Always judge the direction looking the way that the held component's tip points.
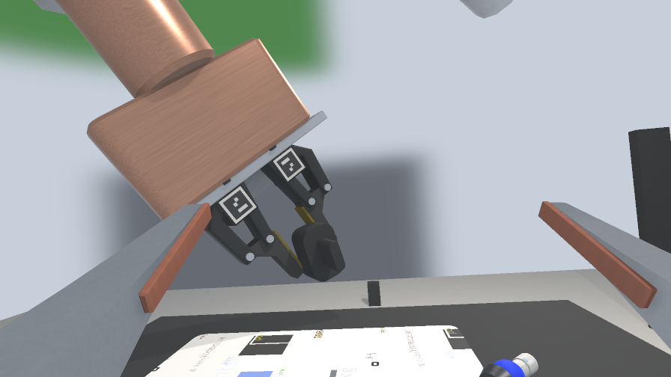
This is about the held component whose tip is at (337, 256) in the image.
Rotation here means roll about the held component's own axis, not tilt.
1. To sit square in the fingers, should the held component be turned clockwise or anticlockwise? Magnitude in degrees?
Clockwise, 16.8°

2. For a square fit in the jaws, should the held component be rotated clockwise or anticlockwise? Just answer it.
Clockwise

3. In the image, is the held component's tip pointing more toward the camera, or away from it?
Toward
